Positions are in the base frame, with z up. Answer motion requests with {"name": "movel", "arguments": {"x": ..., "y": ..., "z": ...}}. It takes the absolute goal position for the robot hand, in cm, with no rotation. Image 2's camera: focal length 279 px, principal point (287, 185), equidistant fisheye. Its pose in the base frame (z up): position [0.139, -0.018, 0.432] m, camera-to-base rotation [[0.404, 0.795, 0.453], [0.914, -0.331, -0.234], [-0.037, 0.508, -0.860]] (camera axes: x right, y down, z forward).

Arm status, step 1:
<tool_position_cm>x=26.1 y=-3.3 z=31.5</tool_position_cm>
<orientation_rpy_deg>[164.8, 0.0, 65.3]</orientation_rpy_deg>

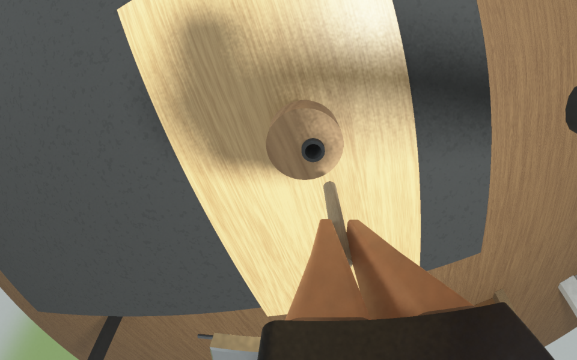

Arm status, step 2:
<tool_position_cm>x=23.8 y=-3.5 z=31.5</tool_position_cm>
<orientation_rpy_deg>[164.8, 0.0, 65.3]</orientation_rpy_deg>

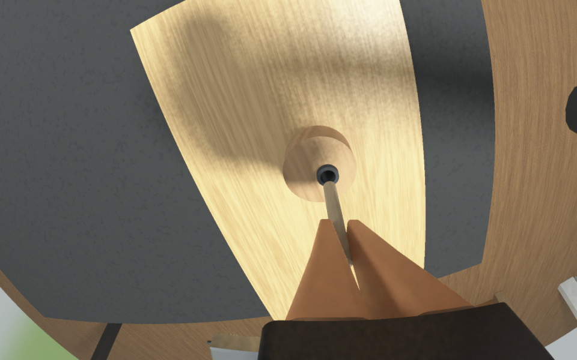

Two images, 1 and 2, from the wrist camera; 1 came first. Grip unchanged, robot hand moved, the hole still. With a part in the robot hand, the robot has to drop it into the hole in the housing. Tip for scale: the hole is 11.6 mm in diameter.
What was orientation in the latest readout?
[164.8, 0.0, 65.3]
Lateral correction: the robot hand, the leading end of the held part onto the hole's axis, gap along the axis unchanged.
{"name": "movel", "arguments": {"x": 23.7, "y": -3.5, "z": 31.5}}
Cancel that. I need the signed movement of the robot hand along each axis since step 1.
x=-2.3 y=-0.2 z=0.0
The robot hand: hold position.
{"name": "movel", "arguments": {"x": 23.8, "y": -3.5, "z": 31.5}}
